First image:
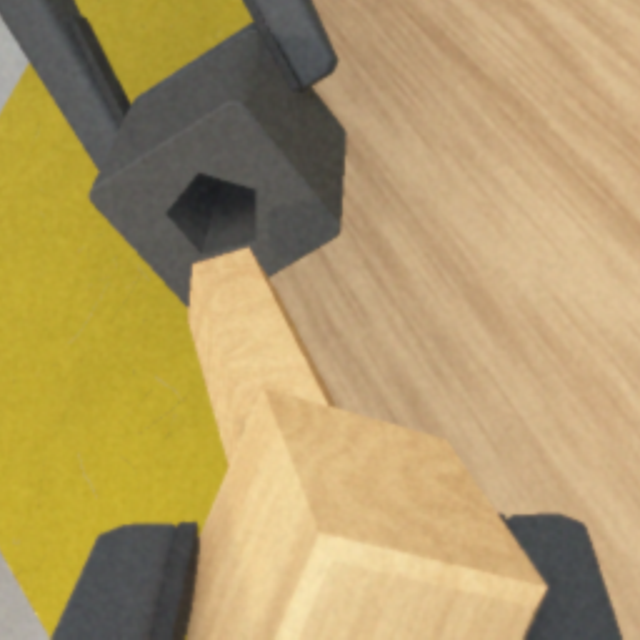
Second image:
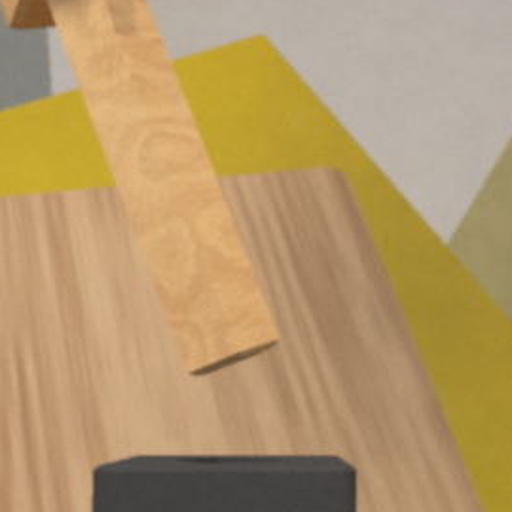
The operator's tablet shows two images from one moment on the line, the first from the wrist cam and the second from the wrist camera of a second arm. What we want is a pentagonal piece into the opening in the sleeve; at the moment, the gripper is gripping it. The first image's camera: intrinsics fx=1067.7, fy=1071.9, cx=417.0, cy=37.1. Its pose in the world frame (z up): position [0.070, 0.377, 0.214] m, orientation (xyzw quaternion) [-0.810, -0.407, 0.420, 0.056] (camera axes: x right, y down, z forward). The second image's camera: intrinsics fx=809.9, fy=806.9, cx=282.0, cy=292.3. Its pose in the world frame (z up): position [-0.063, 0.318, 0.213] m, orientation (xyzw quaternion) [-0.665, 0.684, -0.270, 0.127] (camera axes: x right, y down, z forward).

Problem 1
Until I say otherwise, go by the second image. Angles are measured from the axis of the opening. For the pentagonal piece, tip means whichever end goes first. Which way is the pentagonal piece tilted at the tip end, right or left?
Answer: Right
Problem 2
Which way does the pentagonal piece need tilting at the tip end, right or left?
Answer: Left
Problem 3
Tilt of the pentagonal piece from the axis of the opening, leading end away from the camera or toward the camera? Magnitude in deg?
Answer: 1° away
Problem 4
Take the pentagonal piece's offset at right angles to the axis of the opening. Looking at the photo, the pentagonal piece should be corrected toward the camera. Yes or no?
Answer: Yes
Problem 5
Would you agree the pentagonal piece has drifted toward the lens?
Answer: No
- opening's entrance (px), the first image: x=215, y=214
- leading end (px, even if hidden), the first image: x=229, y=290
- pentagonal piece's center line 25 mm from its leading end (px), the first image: x=262, y=373
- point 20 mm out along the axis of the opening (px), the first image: x=192, y=304
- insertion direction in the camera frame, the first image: [-0.03, -0.38, 0.92]
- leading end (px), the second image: x=233, y=362
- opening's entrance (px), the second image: x=231, y=460
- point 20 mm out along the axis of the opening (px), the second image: x=233, y=284
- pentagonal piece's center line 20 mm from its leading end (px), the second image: x=175, y=210
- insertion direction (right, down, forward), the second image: [0.00, 0.99, -0.15]
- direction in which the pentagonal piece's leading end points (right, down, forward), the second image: [0.36, 0.93, -0.10]
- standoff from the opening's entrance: 11.3 mm
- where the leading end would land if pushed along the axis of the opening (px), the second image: x=233, y=457
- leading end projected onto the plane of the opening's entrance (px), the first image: x=240, y=240
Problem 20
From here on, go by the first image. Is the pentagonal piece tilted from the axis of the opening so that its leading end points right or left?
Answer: left
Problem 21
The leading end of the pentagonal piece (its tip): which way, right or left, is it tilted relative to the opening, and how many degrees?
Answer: Left, 12°
